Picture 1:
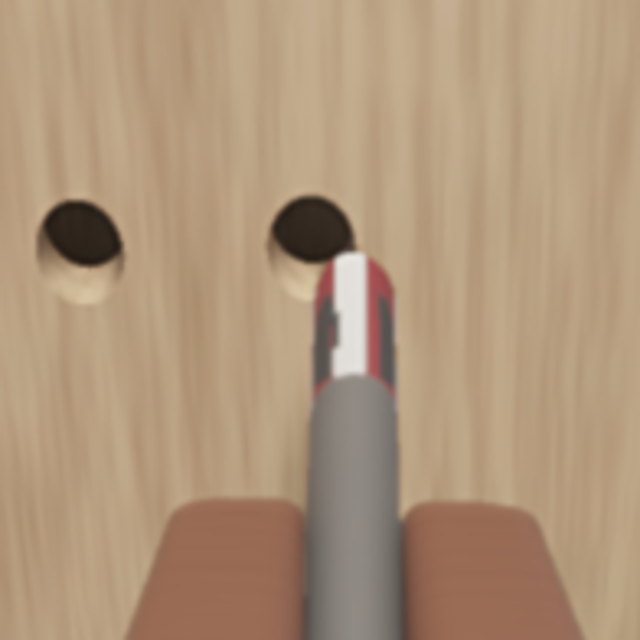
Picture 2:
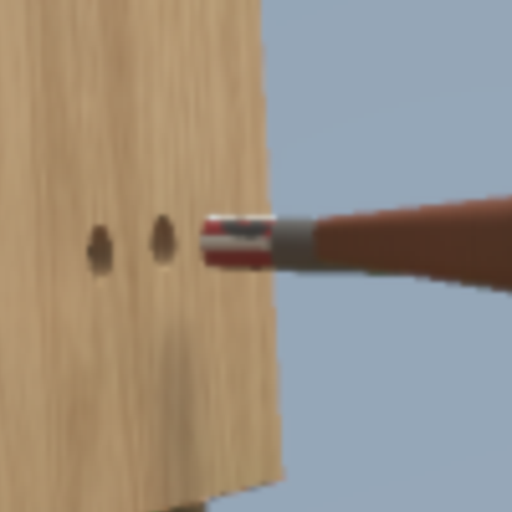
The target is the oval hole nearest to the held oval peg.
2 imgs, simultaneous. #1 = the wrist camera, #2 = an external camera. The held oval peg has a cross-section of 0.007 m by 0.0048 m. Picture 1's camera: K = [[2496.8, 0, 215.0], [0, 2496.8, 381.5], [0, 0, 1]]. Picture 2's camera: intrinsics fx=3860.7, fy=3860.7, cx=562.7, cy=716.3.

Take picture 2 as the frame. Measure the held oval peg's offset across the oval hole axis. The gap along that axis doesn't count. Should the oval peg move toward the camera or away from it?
toward

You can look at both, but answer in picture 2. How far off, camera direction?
2 mm too far from the camera.

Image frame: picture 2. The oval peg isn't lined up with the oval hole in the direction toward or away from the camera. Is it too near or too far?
Too far
